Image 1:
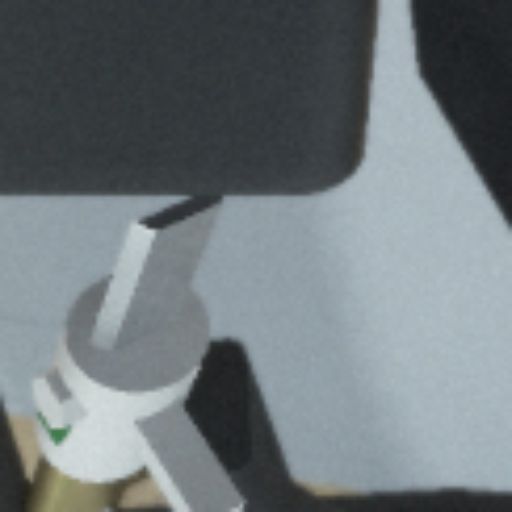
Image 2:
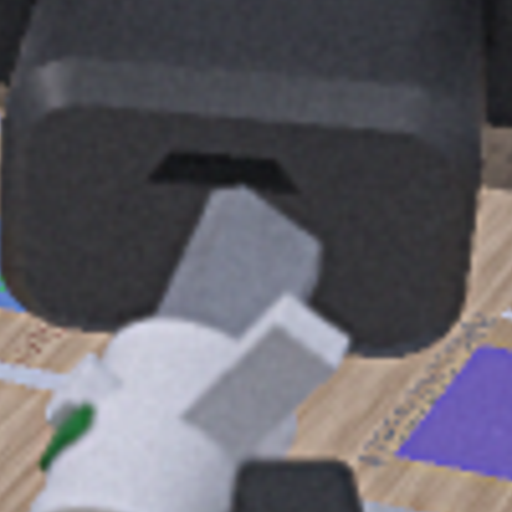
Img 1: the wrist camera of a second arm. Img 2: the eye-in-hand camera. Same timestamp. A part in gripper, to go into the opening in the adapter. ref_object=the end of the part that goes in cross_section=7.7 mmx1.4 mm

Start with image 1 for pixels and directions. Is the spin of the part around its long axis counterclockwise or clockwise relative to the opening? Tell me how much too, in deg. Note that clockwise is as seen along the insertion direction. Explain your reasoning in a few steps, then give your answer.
Across its leading end, its midline runs from [179, 201] to [190, 217]
Matched to the opening, that would run from [184, 200] to [184, 218]
So it's rolled about 33° clockwise
So: clockwise, 33 degrees
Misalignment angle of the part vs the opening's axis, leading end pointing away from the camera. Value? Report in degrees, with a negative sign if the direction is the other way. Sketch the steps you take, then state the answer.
Leading end at [184, 209]
30 mm back along its center line: [103, 420]
If it were straight, that would be at [175, 475]
The difference has a component of 45.8 px away from the camera
At about 11.19 px/mm, that's 45.8 / 11.19 = 4.1 mm
Its back end leans asin(4.1 / 30) = 8° that way, so its leading end points towards the camera
So: -8
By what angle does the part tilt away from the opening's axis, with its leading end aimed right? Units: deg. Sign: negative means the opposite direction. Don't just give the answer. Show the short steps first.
Leading end at [184, 209]
30 mm back along its center line: [103, 420]
If it were straight, that would be at [175, 475]
The difference has a component of 73.5 px left
At about 13.21 px/mm, that's 73.5 / 13.21 = 5.6 mm
Its back end leans asin(5.6 / 30) = 11° that way, so its leading end points right
So: 11
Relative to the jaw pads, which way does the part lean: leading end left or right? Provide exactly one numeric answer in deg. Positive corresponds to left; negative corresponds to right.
-18
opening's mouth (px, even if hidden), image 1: [135, 151]
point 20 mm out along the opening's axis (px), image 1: [131, 342]
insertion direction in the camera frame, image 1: [0.00, -0.81, -0.59]
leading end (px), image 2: [275, 221]
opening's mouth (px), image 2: [223, 171]
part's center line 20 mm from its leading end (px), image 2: [179, 443]
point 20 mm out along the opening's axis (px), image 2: [193, 347]
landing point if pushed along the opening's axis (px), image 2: [281, 175]
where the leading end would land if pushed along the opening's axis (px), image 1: [186, 152]
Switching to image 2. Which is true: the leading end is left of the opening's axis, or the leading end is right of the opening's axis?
right
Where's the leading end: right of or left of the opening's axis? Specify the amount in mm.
right, 3.4 mm
